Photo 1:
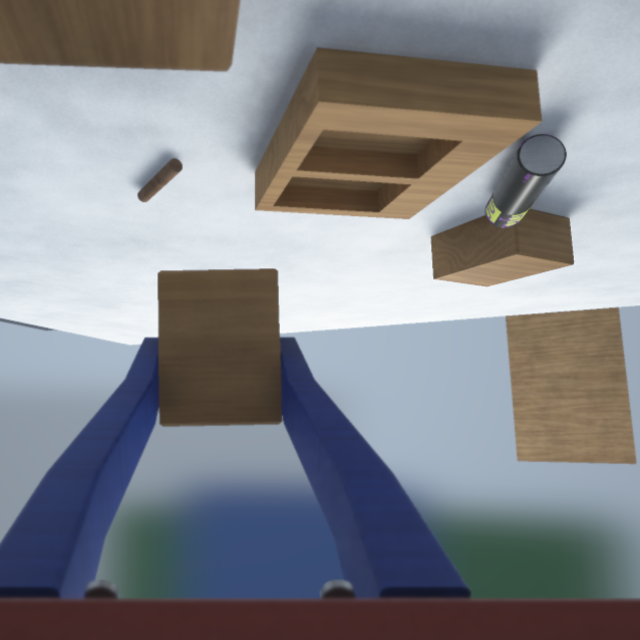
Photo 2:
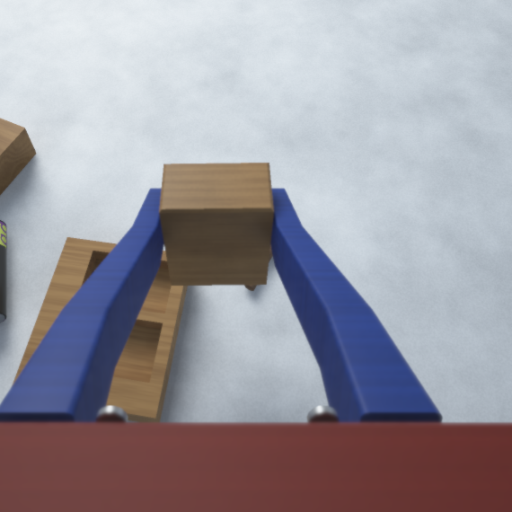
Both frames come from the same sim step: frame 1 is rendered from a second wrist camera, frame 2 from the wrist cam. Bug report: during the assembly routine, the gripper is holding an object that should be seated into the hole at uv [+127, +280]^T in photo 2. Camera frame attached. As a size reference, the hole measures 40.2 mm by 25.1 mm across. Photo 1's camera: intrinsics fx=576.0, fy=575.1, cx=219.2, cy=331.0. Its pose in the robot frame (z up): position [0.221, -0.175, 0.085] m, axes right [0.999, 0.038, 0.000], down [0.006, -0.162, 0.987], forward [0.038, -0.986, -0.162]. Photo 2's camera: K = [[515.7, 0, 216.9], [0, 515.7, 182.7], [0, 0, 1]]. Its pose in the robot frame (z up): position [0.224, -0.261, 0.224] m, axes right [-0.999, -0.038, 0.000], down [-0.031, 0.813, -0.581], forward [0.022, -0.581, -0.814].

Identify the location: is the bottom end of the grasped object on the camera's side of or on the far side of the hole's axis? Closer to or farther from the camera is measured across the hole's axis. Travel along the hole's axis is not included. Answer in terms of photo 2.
camera's side
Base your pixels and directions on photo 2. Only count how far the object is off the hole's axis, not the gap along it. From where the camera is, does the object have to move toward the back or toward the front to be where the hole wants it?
back
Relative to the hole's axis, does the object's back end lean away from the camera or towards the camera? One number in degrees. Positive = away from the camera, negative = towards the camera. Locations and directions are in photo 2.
6
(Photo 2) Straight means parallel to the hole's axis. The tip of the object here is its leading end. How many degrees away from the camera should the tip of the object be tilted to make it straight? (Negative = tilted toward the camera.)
6°
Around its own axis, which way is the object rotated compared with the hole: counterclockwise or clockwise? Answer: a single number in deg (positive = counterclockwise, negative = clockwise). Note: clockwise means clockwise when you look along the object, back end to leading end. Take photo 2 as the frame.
9
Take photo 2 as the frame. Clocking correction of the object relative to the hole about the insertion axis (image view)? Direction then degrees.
CW 9 deg
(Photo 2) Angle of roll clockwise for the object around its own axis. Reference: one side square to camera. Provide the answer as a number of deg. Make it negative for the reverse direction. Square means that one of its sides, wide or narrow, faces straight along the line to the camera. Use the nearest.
2
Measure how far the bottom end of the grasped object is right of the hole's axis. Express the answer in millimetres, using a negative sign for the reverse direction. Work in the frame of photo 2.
39.4
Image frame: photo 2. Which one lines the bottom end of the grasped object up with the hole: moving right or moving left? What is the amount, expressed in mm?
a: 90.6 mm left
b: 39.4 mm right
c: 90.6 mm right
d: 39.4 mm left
d
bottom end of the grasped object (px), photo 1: [217, 274]
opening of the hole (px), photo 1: [339, 195]
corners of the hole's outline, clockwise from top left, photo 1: [292, 176], [411, 184], [379, 212], [272, 206]
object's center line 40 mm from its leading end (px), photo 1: [220, 398]
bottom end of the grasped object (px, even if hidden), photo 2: [218, 262]
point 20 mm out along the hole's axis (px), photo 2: [120, 260]
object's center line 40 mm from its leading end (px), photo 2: [216, 199]
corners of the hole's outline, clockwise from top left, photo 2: [93, 250], [176, 262], [164, 313], [76, 300]
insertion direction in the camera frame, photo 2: [0.00, 0.58, 0.81]
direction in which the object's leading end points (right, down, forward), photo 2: [0.02, 0.66, 0.75]
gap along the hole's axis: 29.3 mm
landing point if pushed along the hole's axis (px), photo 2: [218, 292]
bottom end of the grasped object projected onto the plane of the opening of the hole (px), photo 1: [217, 189]
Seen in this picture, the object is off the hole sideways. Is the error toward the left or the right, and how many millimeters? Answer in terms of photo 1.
Toward the left, 40.5 mm
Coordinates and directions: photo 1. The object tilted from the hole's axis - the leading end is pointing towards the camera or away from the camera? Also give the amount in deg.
towards, 6°
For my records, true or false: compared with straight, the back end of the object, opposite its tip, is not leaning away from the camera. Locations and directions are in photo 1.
False
